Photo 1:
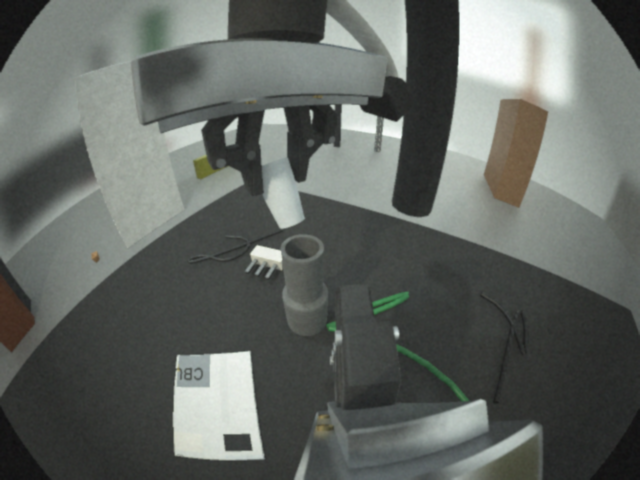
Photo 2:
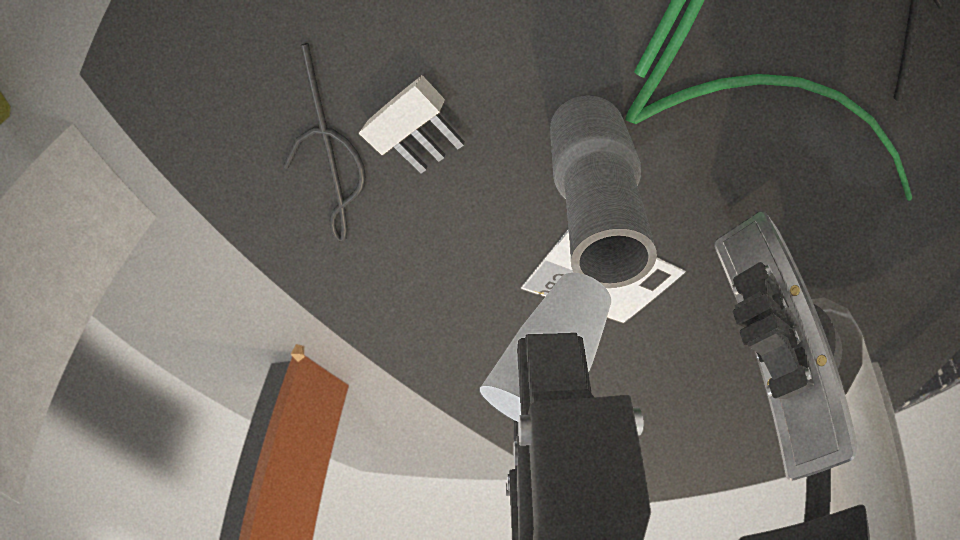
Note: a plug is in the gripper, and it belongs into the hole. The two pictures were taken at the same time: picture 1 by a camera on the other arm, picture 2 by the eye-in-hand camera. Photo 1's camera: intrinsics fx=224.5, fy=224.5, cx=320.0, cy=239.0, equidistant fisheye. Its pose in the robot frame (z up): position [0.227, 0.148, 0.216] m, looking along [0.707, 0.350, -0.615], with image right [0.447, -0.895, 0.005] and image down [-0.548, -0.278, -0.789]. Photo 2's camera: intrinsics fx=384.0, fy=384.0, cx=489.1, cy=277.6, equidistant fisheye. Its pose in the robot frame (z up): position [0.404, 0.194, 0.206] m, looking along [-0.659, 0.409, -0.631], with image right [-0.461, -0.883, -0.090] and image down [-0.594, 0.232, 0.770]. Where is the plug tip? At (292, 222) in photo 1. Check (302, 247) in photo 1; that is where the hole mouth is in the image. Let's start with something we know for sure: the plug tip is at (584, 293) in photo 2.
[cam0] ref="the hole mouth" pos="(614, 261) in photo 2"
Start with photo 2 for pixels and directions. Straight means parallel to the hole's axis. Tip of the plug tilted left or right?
Right

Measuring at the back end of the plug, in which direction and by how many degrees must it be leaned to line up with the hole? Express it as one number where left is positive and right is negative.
-26°

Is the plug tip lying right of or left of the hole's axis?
Left

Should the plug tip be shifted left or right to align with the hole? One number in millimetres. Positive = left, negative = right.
-9.7

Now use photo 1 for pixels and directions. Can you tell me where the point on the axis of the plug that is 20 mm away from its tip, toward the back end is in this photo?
(280, 192)

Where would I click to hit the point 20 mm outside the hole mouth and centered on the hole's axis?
(300, 219)

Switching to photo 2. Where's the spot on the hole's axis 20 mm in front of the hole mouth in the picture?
(622, 316)

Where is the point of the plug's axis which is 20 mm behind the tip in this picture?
(553, 351)

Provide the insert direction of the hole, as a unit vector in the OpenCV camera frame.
[0.09, -0.77, 0.63]

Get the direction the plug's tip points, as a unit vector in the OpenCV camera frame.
[0.51, -0.72, 0.48]

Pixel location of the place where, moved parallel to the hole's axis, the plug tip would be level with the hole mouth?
(581, 259)

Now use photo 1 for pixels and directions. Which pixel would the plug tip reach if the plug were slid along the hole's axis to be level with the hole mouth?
(293, 239)

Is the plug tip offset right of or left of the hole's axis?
Left
